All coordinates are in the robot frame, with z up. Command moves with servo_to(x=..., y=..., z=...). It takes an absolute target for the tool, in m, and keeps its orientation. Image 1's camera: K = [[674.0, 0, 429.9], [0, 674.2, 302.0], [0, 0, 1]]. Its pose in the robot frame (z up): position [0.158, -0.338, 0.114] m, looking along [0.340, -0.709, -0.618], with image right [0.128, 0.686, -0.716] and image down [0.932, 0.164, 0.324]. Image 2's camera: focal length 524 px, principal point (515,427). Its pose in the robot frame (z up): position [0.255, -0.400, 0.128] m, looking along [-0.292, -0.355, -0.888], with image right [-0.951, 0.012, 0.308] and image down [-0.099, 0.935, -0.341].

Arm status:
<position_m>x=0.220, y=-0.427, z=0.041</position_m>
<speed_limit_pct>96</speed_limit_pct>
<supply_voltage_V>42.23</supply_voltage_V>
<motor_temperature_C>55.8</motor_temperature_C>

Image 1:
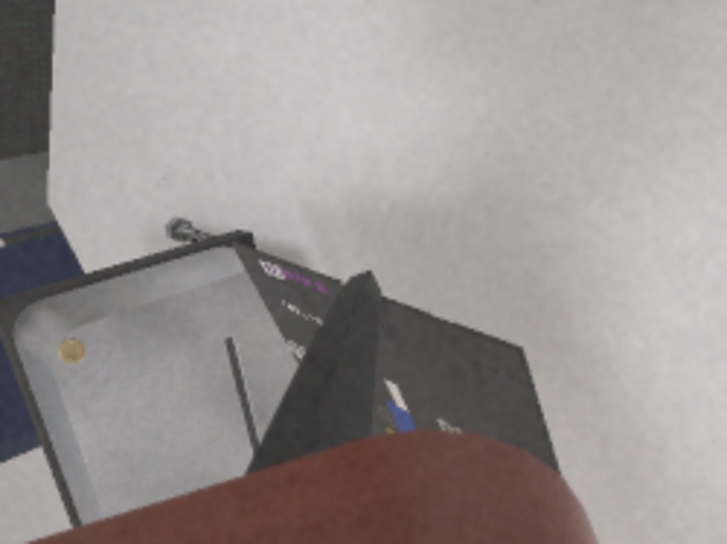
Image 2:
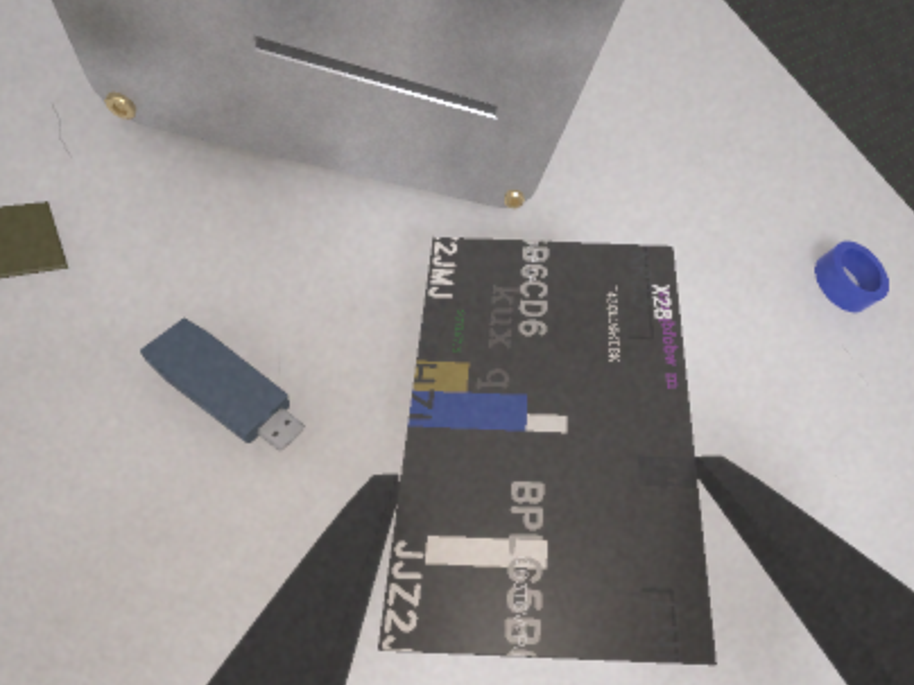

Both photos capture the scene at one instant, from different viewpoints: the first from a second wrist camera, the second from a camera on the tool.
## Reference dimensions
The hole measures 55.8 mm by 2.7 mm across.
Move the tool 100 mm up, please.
servo_to(x=0.220, y=-0.427, z=0.141)

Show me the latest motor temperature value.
55.8 C

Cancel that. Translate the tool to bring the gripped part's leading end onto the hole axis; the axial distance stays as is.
servo_to(x=0.260, y=-0.427, z=0.037)
